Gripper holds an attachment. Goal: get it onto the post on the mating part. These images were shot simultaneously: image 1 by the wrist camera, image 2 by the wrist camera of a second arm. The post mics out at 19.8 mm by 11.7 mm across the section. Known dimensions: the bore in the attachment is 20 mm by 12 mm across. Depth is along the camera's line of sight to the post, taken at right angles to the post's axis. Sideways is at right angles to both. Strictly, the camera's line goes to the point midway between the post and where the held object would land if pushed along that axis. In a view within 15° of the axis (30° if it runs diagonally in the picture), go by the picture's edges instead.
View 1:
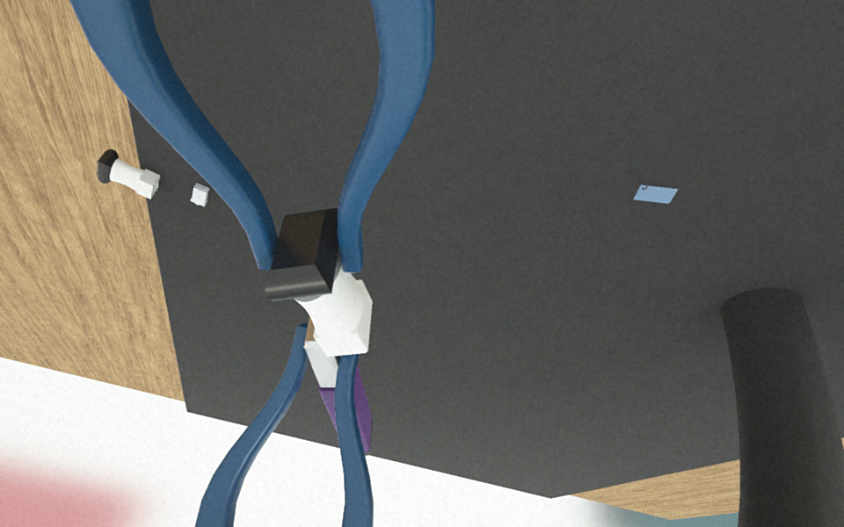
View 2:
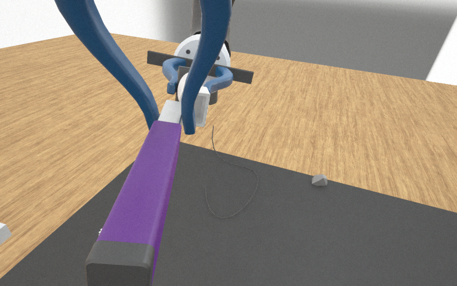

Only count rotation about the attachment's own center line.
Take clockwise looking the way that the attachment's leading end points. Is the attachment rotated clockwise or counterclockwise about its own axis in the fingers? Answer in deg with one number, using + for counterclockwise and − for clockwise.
0.2
